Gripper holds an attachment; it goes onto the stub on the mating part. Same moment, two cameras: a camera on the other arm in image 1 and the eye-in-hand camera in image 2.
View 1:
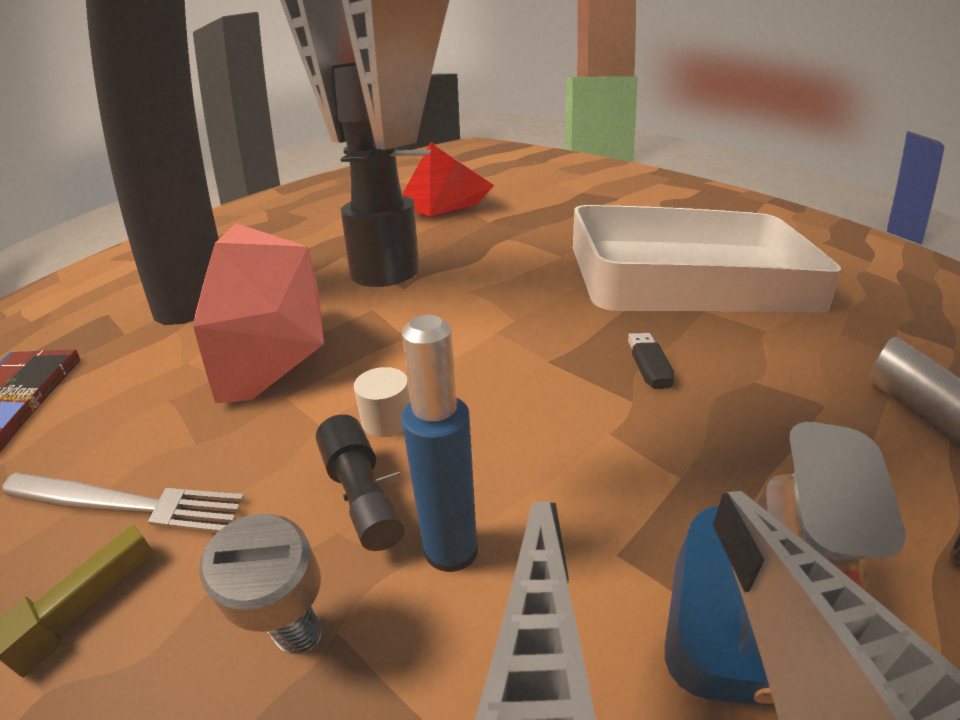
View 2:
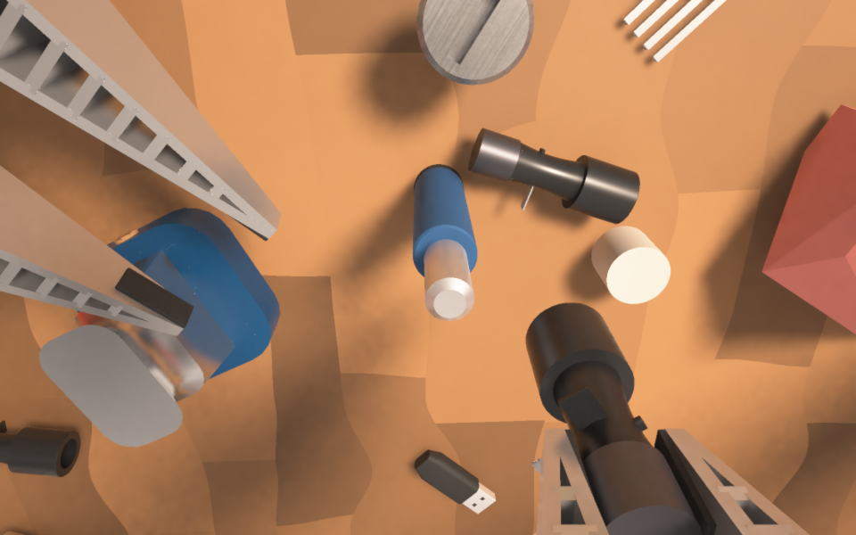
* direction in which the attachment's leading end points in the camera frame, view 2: [0.00, -0.43, 0.90]
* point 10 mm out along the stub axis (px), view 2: (452, 327)
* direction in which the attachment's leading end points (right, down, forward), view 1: [0.02, 0.83, 0.56]
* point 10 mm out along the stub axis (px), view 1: (422, 283)

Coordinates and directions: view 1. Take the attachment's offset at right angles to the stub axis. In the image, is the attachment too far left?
Yes

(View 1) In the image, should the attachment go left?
No
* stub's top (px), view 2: (450, 304)
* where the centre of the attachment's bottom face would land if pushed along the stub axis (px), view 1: (385, 279)
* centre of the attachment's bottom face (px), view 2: (566, 337)
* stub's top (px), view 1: (425, 322)
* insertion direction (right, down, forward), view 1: [0.03, 0.83, 0.55]
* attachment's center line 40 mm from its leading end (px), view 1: (369, 124)

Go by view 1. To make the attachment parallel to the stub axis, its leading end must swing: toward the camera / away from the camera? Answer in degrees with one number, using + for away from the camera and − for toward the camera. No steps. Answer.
-1
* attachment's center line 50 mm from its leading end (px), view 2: (638, 514)

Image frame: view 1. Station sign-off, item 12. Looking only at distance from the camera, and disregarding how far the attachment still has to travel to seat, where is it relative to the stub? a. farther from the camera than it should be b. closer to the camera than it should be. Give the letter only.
a

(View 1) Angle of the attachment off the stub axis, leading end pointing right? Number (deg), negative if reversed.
0
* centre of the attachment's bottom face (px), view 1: (384, 271)
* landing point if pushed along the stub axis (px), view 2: (564, 332)

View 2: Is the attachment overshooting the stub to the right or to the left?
right
